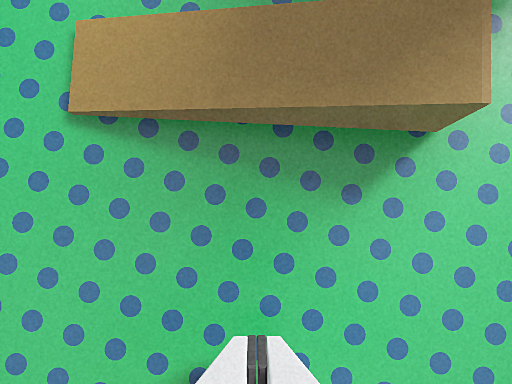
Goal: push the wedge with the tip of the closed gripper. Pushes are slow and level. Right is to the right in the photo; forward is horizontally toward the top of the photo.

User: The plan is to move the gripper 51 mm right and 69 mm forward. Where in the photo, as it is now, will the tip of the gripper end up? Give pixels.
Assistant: (452, 76)

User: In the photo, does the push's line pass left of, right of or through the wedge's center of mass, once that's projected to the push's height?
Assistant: Right of it

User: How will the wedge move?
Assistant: It slides, and turns counterclockwise by about 15° (seen from above).

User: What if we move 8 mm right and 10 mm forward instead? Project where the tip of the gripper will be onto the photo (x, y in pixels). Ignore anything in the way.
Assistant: (288, 308)

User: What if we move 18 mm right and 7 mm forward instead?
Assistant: (332, 319)

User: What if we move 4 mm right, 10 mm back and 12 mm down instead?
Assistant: (272, 375)
